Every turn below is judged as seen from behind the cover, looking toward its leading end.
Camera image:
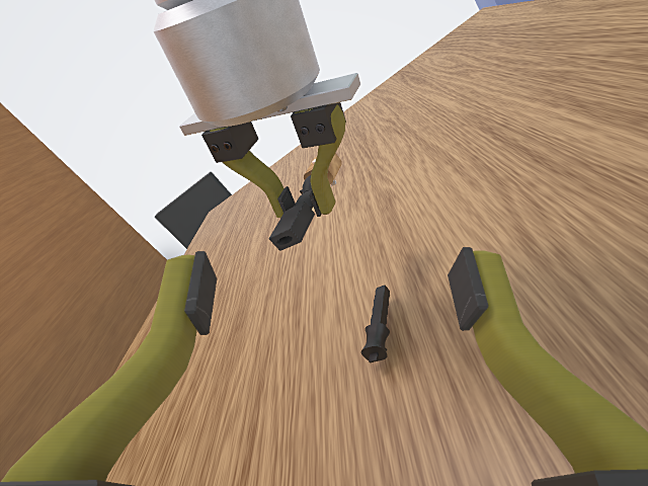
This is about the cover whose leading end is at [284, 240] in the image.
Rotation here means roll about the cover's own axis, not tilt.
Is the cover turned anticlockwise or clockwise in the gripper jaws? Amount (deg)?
20° clockwise
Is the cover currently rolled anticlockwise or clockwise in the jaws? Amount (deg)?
20° clockwise
